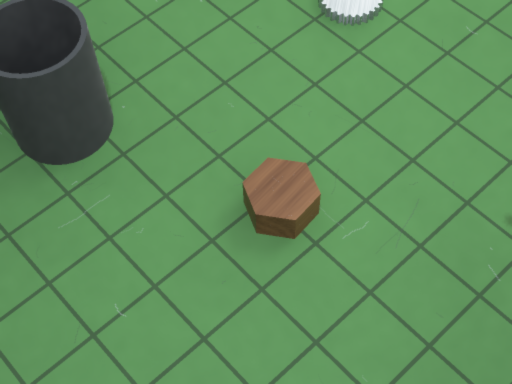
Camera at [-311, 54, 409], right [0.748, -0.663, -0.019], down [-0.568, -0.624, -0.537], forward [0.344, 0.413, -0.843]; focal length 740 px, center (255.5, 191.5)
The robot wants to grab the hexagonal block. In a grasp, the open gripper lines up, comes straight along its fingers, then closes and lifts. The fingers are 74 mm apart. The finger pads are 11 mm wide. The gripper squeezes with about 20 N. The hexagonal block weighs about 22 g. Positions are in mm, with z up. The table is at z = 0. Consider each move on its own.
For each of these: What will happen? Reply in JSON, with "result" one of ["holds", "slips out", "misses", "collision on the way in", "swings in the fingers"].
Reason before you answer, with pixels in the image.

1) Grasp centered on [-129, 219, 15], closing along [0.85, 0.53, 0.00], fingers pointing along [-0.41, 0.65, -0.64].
Open fingertips: [295, 251] and [324, 154]
Their height above the table: 15 mm
Way in: clear.
The fingers overlap it by 10 mm from their tips.
They meet a corner or a slope.
That's too steep for friction to hold.
Answer: {"result": "slips out"}

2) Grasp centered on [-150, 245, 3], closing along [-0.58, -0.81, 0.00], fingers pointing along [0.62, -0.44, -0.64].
Open fingertips: [251, 157] and [263, 254]
Their height above the table: 3 mm
Way in: a finger hits the mug at [50, 72].
Answer: {"result": "collision on the way in"}
